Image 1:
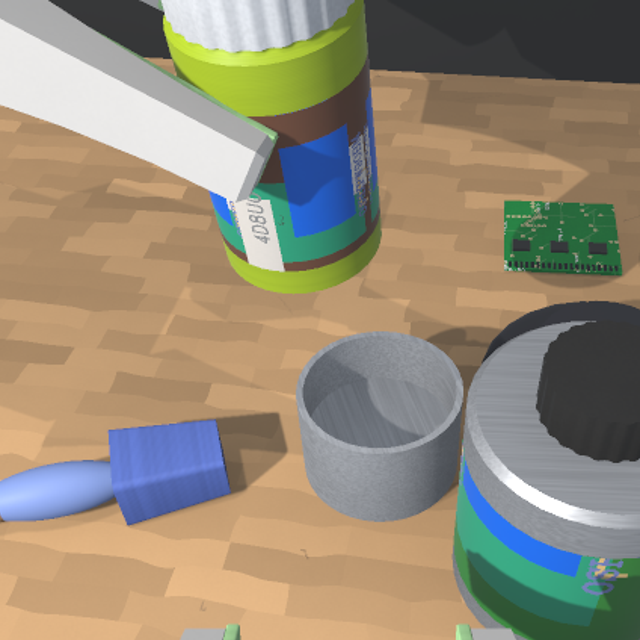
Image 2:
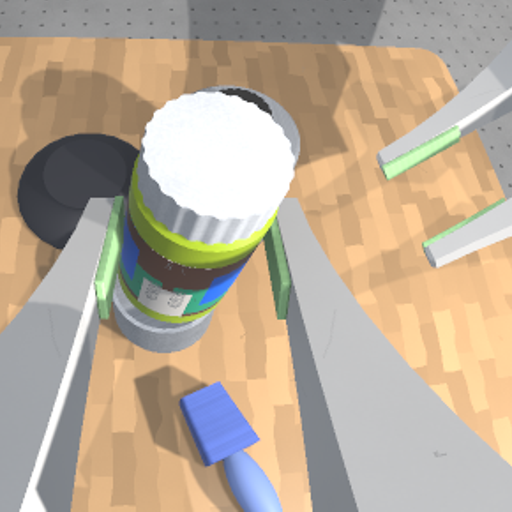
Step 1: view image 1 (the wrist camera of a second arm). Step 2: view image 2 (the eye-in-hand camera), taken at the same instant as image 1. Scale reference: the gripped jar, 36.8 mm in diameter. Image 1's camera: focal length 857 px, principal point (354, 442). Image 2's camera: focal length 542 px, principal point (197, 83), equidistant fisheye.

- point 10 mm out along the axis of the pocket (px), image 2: (165, 272)
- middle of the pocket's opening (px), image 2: (165, 281)
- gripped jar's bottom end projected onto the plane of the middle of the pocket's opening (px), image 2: (168, 319)
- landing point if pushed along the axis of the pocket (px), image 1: (318, 384)
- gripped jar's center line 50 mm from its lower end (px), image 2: (202, 197)

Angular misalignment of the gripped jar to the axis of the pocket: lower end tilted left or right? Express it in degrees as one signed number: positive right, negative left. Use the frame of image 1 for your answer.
3

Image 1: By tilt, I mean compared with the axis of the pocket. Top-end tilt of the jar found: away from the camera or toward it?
The top end is tilted 6° toward the camera.
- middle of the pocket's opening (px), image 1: (379, 388)
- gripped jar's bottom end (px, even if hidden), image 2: (172, 272)
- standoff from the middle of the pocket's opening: 48 mm
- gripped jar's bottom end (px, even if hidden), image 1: (304, 242)
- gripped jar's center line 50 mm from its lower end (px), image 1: (269, 42)

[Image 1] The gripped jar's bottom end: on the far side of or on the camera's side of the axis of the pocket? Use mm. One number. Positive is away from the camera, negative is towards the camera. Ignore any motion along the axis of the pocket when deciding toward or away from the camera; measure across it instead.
3

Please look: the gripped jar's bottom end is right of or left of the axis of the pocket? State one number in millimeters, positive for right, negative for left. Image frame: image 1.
-17

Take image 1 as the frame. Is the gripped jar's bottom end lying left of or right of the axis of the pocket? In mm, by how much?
left, 17 mm
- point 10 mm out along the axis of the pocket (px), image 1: (378, 363)

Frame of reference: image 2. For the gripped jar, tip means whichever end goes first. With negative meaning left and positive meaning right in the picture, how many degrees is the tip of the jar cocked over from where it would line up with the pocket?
-6°

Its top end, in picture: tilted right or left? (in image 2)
right
